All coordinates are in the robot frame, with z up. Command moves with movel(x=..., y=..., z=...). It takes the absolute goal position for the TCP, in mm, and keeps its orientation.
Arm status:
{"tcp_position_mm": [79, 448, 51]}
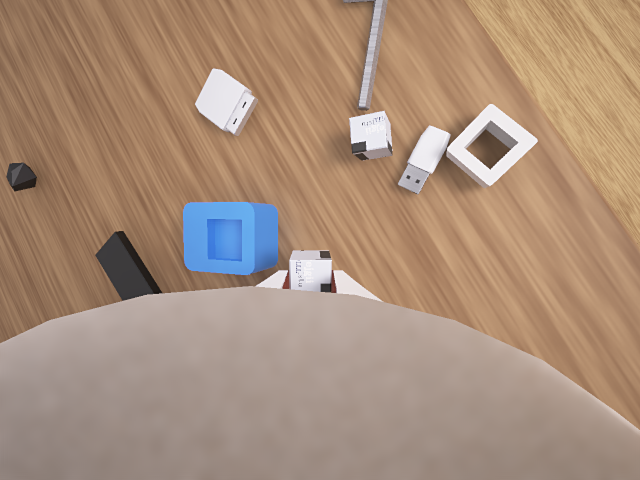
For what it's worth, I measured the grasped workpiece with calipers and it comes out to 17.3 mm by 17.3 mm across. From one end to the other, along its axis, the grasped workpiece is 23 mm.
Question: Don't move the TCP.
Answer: movel(x=79, y=448, z=51)
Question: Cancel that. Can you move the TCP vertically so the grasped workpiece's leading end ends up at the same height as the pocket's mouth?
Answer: movel(x=79, y=448, z=42)
